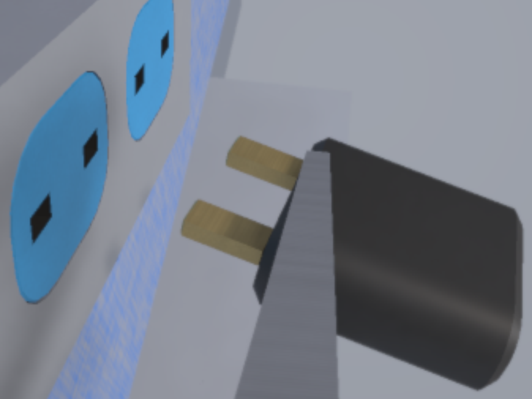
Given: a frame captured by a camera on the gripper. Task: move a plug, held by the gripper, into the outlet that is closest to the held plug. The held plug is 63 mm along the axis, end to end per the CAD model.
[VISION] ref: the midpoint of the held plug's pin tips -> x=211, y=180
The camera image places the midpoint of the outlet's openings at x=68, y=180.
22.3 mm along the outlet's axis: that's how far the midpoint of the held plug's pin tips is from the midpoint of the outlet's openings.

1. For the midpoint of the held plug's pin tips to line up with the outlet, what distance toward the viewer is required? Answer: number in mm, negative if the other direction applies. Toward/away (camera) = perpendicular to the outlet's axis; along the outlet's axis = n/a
16.2
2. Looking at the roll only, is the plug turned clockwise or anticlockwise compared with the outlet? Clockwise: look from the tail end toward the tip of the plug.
anticlockwise
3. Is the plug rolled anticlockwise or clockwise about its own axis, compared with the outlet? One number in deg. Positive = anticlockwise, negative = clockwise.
7
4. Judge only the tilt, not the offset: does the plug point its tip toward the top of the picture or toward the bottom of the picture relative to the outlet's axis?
up
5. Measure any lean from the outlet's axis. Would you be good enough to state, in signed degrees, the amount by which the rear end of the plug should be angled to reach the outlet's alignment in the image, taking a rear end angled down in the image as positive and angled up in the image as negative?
-15°
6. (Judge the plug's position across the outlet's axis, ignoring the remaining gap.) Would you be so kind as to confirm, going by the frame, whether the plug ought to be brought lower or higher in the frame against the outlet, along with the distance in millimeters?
Lower, 2.5 mm
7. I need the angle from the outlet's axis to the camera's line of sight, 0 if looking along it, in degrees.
70
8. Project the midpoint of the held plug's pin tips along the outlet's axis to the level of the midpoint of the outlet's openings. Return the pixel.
x=99, y=169
